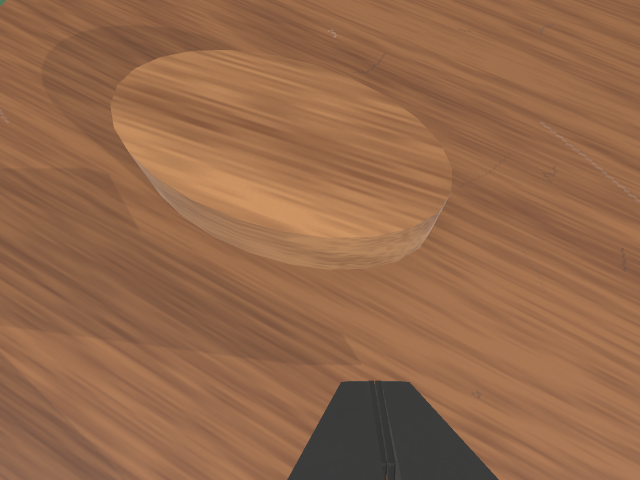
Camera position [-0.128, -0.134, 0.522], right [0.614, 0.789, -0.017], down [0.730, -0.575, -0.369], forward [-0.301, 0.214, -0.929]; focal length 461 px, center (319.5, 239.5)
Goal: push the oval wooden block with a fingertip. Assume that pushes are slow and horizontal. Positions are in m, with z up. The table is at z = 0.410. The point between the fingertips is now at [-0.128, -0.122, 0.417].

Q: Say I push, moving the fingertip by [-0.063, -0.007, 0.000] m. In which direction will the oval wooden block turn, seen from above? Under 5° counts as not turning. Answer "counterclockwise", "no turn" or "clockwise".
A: clockwise

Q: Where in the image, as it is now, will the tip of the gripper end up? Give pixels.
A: [193, 199]

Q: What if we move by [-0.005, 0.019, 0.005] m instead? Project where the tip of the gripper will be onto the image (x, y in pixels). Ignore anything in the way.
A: [425, 310]

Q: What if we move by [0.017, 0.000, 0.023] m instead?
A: [456, 465]
